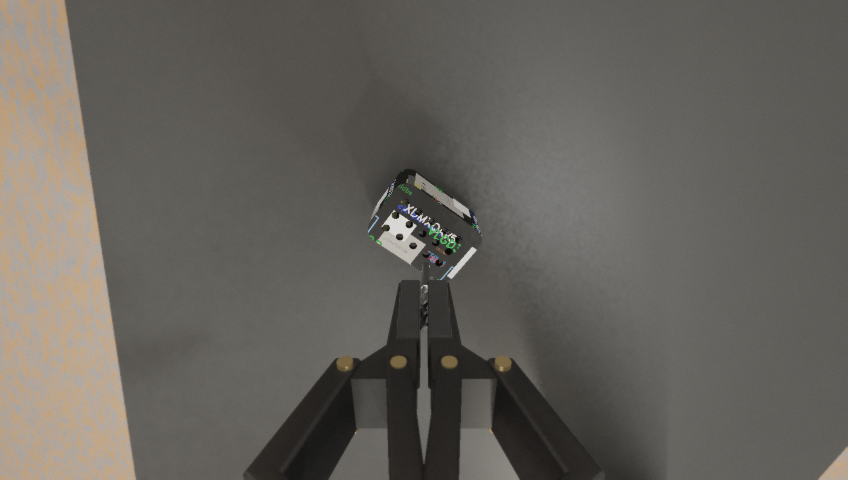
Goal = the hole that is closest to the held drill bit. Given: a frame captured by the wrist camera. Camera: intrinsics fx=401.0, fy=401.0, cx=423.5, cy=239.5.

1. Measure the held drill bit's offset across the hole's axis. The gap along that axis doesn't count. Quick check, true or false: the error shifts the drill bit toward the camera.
False

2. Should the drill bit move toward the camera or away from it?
toward

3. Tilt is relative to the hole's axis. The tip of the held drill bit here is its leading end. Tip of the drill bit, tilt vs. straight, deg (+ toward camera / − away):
-4°
